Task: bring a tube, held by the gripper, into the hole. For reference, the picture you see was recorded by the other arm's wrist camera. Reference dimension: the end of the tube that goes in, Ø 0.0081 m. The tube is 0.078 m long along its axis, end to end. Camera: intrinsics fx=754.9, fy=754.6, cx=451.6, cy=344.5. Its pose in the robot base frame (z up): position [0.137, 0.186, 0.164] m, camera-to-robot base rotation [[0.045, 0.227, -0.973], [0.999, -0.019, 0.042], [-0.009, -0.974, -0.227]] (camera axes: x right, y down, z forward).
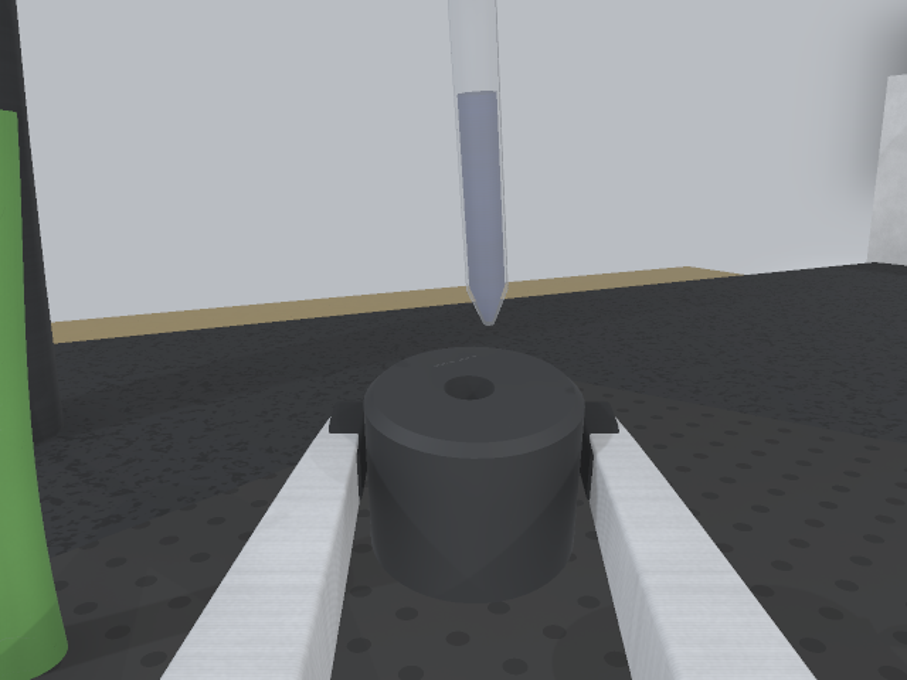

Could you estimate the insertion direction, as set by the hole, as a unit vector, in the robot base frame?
[-0.20, 0.00, -0.98]
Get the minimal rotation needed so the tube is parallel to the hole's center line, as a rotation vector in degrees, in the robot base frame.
[-4, 1, 1]
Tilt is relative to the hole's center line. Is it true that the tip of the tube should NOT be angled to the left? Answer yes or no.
no
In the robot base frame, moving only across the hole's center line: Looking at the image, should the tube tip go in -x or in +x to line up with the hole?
-x
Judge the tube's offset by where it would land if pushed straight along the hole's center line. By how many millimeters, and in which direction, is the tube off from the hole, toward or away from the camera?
4.5 mm toward the camera
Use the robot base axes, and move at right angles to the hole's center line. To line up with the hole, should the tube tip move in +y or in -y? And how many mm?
-y, 3.4 mm
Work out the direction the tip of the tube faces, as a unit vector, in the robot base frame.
[-0.19, 0.07, -0.98]
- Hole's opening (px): (469, 387)
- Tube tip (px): (489, 323)
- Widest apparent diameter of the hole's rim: 52 px
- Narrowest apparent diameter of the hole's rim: 24 px
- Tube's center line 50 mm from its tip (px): (474, 50)
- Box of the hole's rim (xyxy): [443, 375, 495, 399]
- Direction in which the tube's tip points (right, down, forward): [0.07, 0.91, 0.41]
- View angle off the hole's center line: 62°
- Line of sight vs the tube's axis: 67°
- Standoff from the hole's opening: 16.5 mm
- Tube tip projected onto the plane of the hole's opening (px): (487, 397)
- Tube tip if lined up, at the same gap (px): (470, 314)
